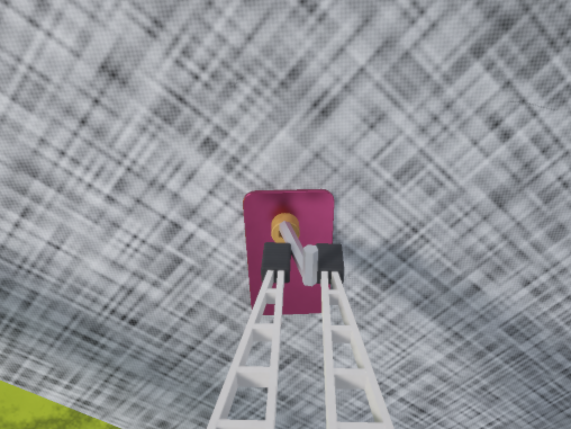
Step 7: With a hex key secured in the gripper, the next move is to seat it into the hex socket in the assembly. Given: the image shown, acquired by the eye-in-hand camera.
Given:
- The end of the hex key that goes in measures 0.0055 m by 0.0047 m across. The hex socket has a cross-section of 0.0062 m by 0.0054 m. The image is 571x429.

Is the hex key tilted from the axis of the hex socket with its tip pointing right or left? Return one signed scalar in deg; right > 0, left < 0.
-14
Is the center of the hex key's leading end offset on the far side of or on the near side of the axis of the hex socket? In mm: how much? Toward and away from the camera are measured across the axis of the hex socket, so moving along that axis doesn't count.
Near side, 4.9 mm
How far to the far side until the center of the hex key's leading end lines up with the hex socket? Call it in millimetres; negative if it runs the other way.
+4.9
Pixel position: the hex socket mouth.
(285, 234)
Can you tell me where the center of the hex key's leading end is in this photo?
(284, 225)
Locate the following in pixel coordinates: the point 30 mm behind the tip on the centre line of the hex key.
(305, 267)
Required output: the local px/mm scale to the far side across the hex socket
1.9
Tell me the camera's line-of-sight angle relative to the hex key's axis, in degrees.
36°
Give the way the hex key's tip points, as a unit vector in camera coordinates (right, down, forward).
[-0.29, -0.55, 0.78]
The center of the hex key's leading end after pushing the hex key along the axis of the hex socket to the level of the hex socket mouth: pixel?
(284, 224)
